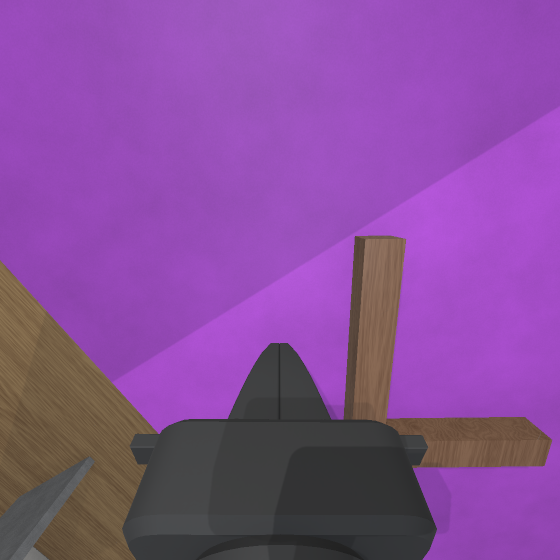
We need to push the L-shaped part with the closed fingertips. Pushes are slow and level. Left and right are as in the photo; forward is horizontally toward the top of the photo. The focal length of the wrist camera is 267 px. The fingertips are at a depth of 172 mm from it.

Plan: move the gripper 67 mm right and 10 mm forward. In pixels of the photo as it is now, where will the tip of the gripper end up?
[384, 333]

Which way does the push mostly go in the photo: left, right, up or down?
right

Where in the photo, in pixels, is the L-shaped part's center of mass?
[407, 395]

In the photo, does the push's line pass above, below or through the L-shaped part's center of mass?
Above it

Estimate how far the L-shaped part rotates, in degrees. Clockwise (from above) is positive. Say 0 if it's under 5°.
17
